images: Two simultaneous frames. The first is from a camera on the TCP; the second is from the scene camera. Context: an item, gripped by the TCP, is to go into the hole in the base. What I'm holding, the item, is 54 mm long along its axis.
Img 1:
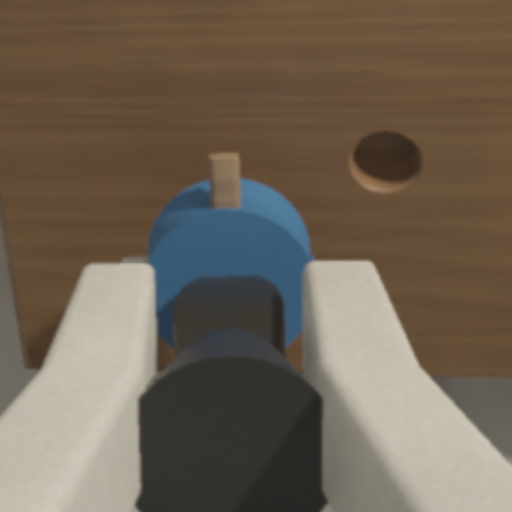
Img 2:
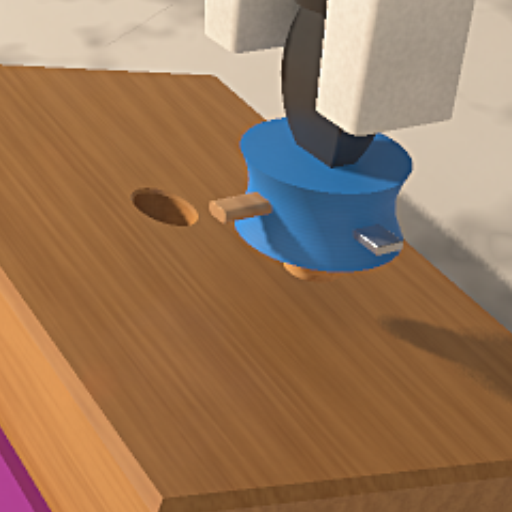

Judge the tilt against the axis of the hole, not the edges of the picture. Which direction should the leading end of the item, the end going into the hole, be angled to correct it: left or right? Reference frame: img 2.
left

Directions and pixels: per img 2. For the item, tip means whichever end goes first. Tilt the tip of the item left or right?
Left

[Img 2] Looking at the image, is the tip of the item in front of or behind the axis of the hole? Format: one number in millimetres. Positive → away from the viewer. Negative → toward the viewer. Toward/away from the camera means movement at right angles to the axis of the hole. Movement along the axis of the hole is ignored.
-9.6
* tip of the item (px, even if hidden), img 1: (228, 235)
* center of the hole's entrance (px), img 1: (385, 162)
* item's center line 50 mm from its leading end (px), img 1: (230, 436)
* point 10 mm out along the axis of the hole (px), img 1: (387, 203)
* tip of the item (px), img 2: (313, 266)
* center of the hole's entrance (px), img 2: (164, 206)
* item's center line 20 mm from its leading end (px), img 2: (327, 132)
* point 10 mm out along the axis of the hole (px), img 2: (184, 146)
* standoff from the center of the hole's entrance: 4.4 mm
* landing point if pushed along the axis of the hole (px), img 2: (303, 294)
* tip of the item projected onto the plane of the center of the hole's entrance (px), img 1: (230, 216)

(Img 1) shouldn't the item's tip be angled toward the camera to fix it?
yes

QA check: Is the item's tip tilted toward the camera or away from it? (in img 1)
The tip is tilted 12° away from the camera.
